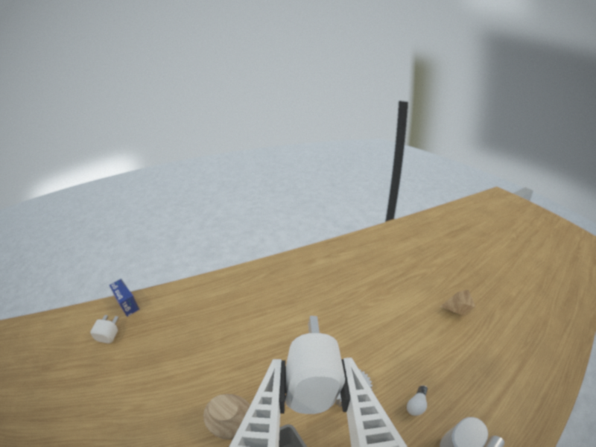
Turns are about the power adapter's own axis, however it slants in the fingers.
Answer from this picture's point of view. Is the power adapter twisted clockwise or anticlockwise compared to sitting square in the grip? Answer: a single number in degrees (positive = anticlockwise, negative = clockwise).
-9.1
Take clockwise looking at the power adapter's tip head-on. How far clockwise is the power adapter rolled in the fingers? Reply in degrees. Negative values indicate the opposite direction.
-9.1
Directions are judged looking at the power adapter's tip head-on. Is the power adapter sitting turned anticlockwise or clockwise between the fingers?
Anticlockwise
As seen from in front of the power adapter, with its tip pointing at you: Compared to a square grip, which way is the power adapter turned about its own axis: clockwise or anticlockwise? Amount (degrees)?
9.1 degrees anticlockwise
